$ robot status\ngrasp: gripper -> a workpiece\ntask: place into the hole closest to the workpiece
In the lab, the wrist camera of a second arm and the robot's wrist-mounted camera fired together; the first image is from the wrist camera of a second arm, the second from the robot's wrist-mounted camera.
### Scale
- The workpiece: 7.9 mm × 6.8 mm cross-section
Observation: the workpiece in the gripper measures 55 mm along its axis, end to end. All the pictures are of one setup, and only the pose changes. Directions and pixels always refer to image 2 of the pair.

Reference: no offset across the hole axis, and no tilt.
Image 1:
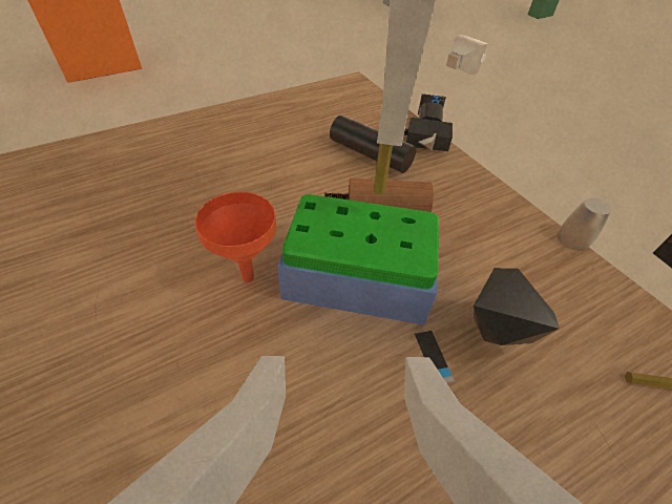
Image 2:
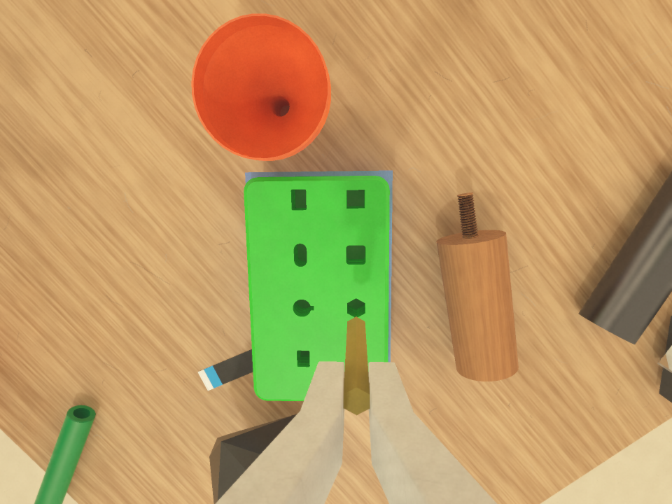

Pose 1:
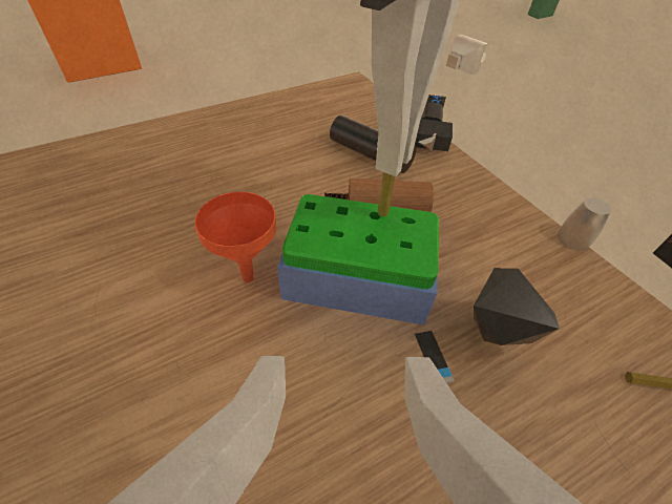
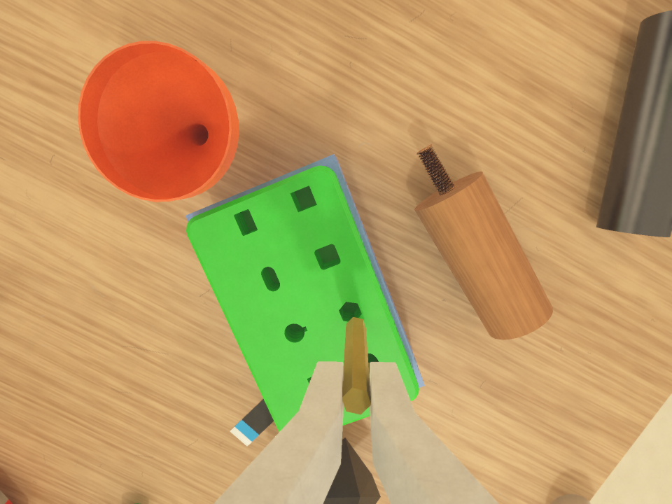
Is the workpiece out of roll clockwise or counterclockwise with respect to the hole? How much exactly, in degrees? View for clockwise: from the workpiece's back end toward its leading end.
clockwise, 5°
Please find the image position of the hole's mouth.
(350, 312)
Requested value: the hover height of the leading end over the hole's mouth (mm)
3 mm

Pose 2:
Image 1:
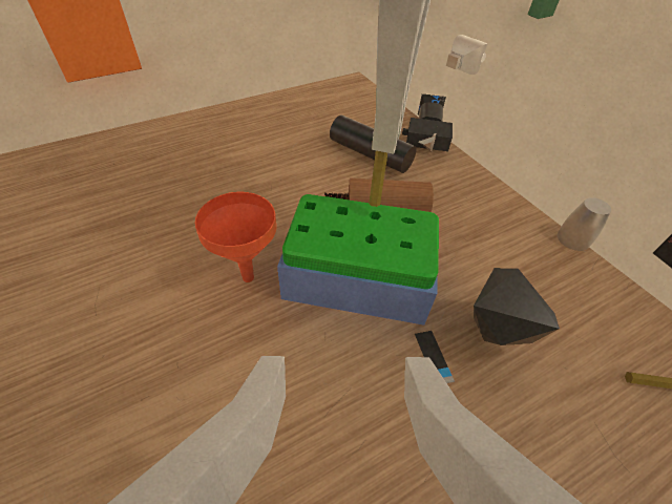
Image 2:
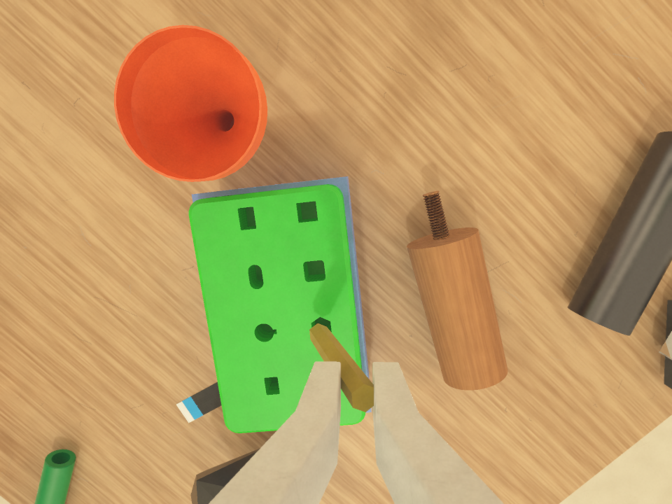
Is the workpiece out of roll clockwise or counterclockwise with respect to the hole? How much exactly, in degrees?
clockwise, 3°
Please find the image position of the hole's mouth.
(321, 327)
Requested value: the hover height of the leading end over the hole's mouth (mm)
10 mm

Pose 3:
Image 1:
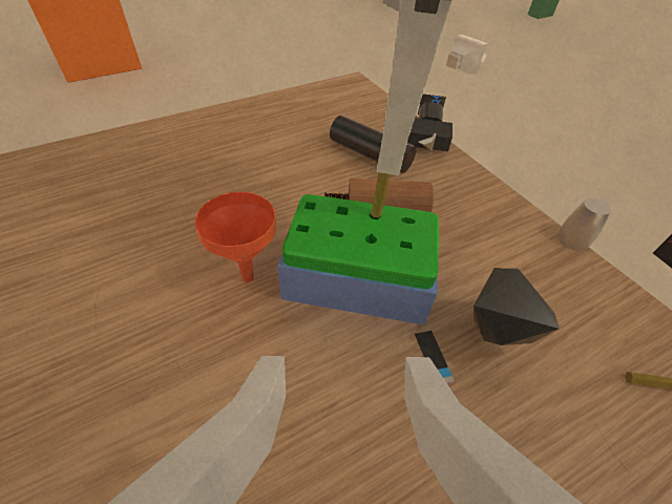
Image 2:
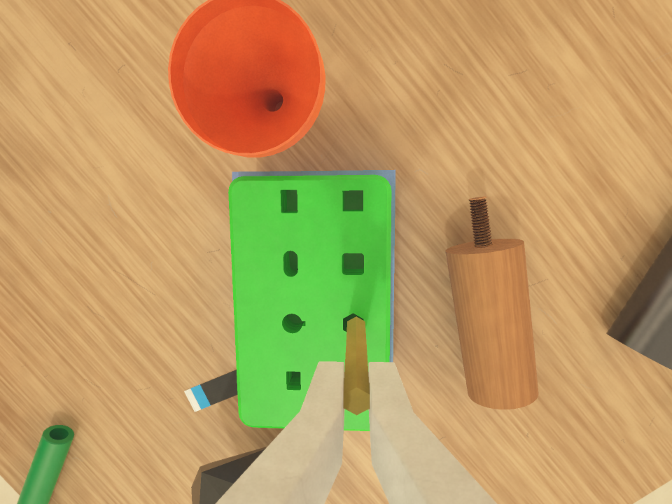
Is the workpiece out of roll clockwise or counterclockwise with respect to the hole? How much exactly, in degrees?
0°
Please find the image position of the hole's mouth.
(353, 324)
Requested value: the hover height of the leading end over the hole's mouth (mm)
0 mm

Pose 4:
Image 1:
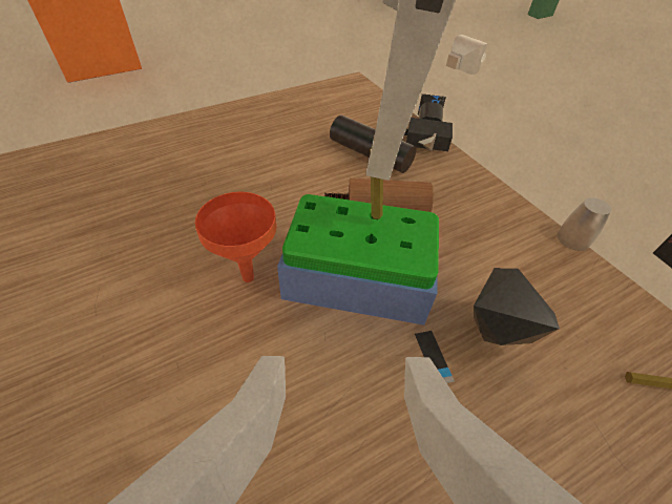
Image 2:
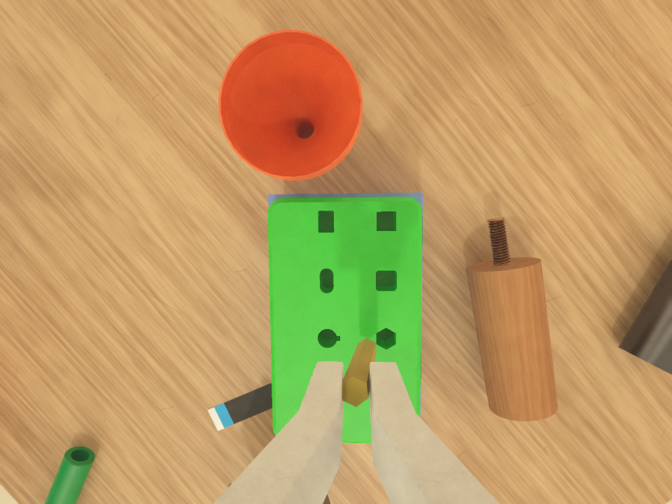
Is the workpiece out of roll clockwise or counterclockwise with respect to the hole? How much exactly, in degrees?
counterclockwise, 7°
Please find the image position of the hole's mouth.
(386, 338)
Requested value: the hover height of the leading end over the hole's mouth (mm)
8 mm

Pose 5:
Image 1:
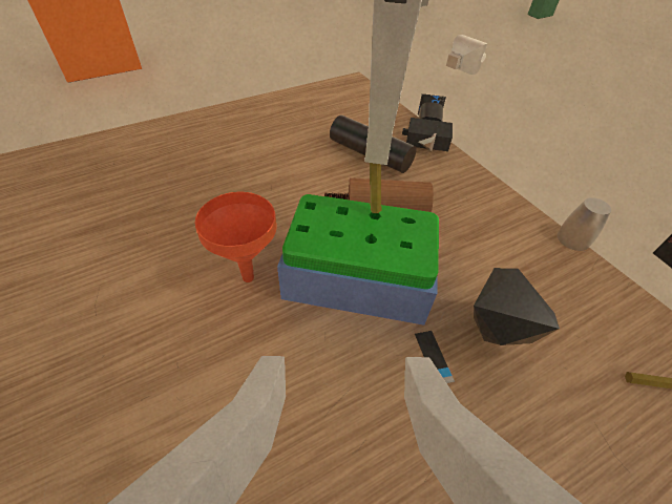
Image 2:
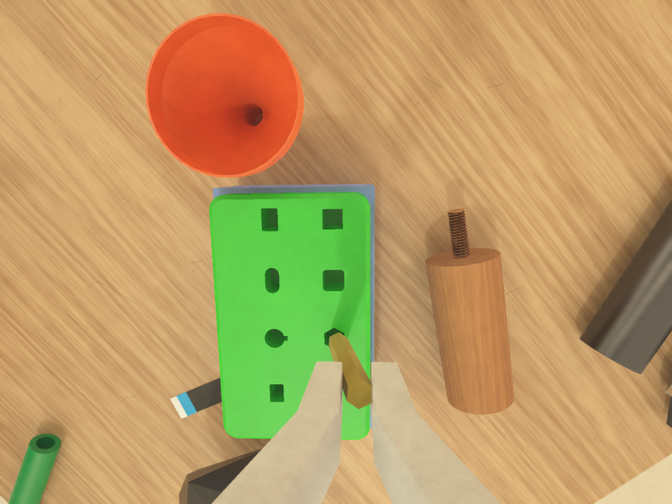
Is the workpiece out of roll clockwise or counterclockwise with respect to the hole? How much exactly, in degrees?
clockwise, 6°
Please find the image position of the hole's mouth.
(334, 338)
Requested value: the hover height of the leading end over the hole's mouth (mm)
4 mm
